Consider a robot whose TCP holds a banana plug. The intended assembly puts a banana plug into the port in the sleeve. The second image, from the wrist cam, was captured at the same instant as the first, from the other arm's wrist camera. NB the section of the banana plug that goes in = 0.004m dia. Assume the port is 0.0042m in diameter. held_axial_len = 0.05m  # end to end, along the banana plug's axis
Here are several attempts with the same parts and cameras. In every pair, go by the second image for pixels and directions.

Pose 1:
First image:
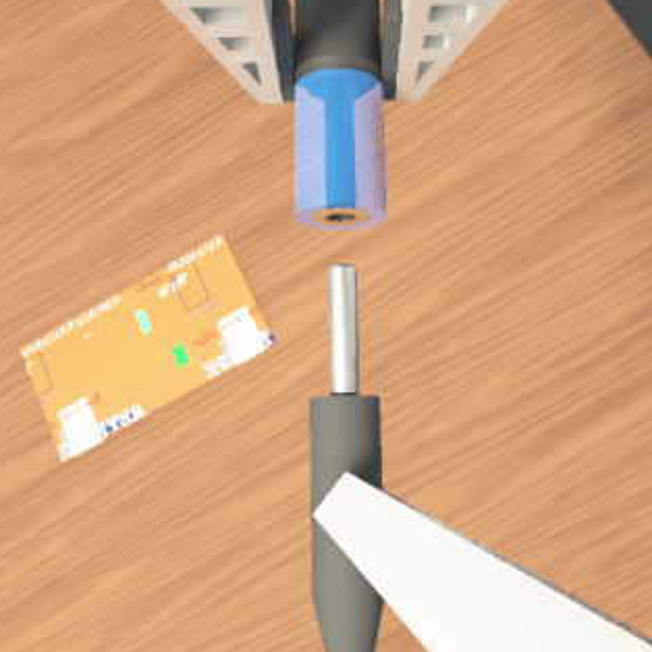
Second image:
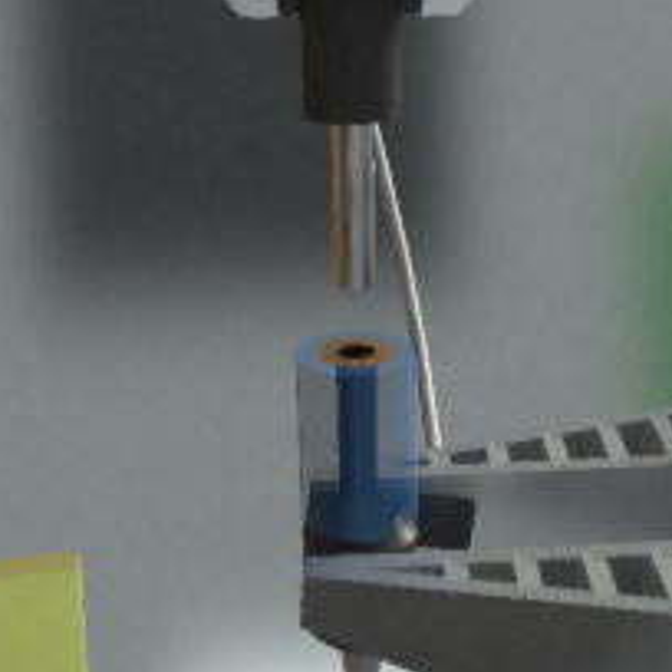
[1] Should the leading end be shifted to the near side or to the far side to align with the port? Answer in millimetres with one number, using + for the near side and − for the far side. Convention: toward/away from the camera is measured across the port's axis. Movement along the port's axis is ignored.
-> 0.0
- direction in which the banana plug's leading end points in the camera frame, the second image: [0.01, 0.93, 0.36]
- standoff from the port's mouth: 6.9 mm

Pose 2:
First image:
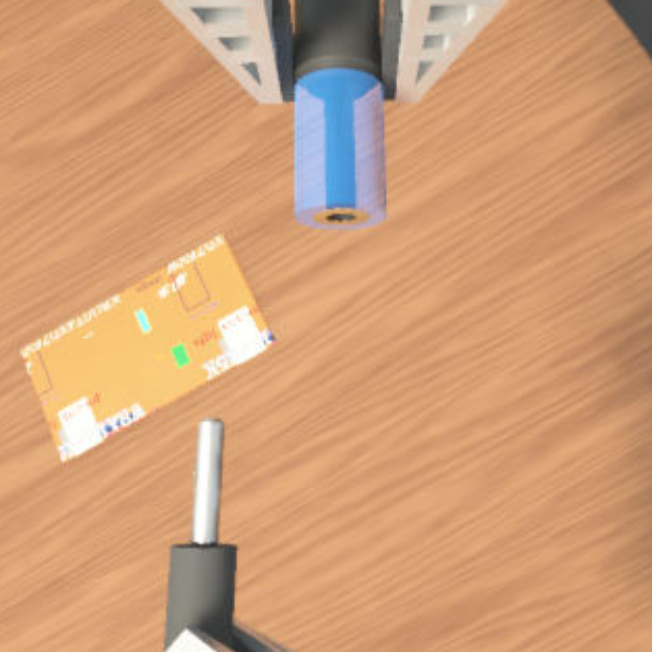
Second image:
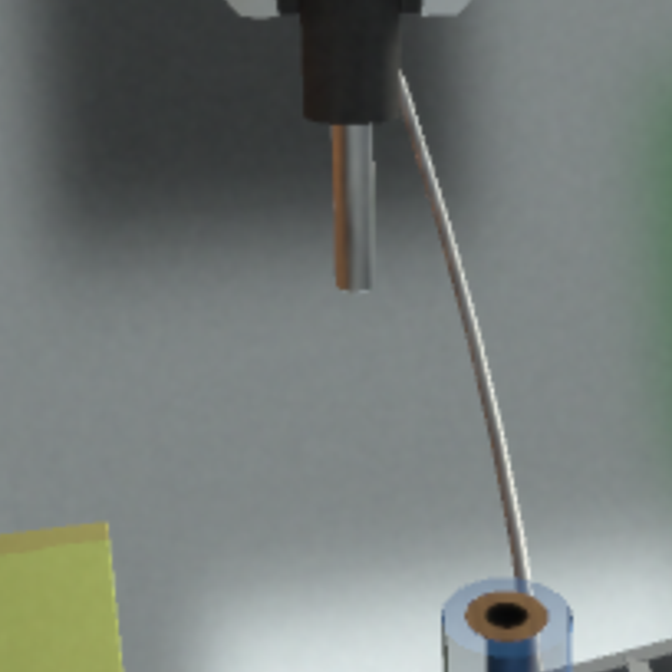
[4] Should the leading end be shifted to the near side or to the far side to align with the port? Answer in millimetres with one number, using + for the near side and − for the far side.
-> 19.1
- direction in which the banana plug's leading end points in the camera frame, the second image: [0.01, 0.93, 0.36]
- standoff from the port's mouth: 26.7 mm

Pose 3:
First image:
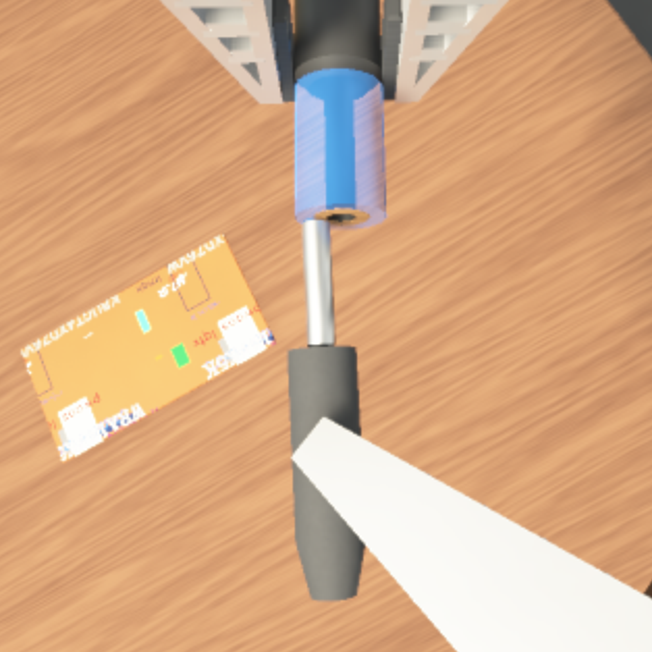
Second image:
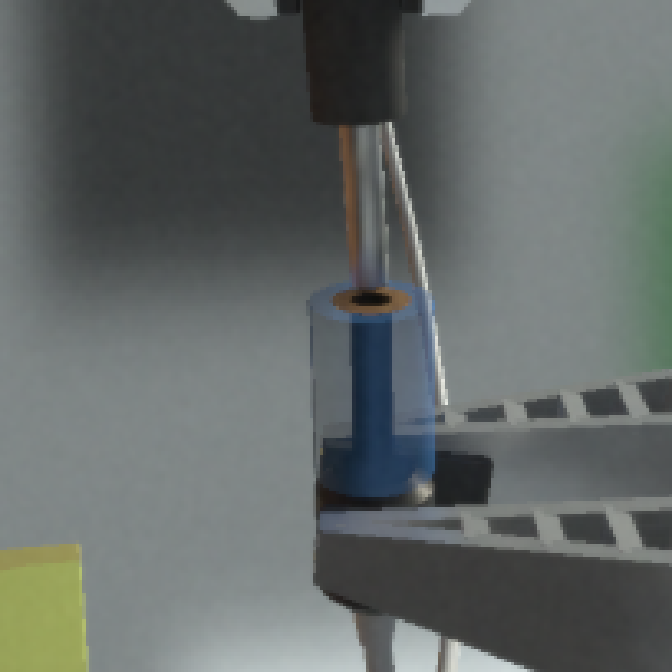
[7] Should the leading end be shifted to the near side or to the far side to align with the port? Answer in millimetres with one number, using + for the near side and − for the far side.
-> 3.6
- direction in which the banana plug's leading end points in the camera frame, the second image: [0.05, 0.92, 0.40]
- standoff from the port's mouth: 0.2 mm

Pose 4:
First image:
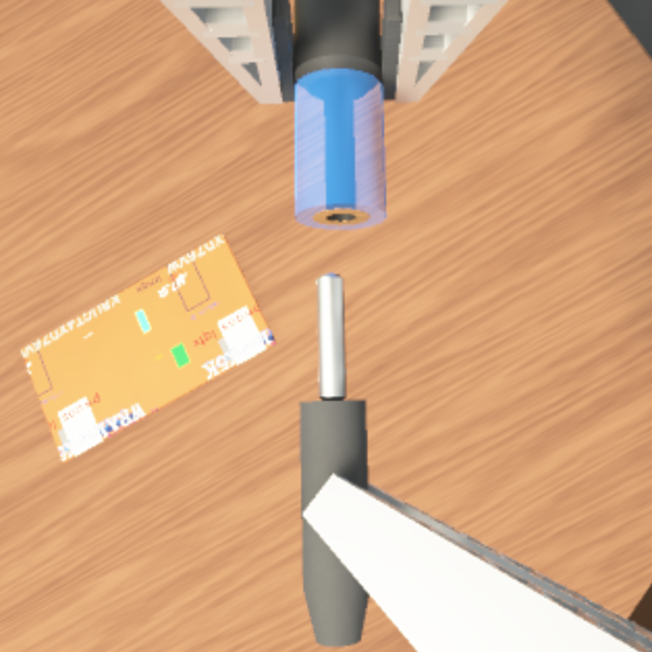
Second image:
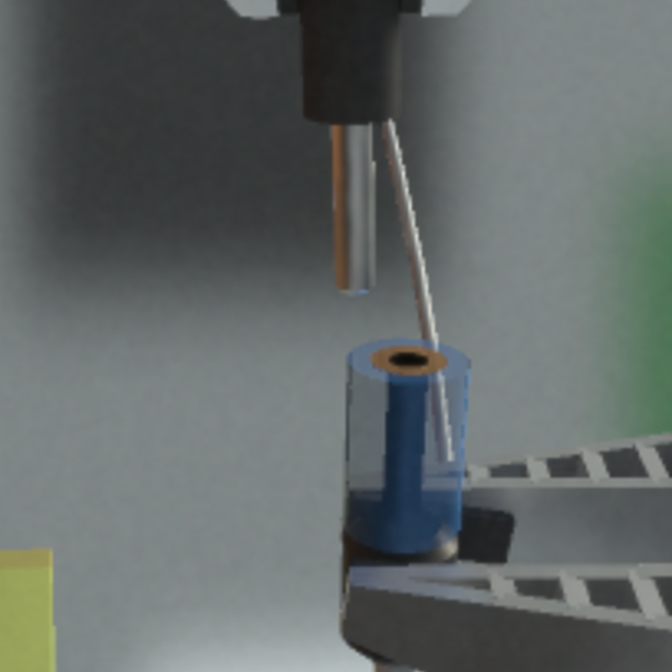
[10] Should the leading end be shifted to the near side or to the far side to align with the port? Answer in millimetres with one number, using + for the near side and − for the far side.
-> 1.6
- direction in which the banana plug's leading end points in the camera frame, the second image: [0.01, 0.93, 0.36]
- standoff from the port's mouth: 6.9 mm
